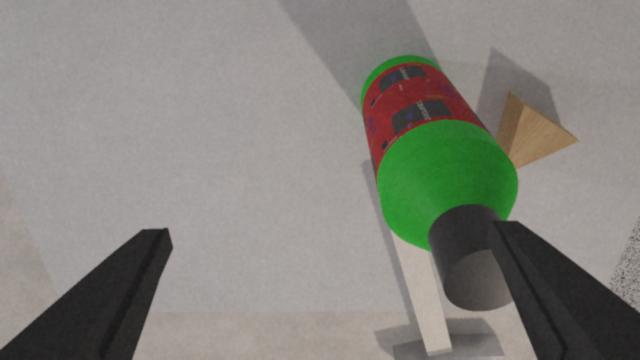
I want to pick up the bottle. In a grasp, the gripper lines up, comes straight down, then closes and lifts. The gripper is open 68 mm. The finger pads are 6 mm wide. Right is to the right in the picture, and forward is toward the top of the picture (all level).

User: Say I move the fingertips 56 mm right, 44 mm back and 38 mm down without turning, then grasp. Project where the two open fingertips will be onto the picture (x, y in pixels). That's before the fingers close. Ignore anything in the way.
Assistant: [389, 267] and [589, 263]

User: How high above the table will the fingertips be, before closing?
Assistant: 155 mm

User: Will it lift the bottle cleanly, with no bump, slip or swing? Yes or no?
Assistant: Yes
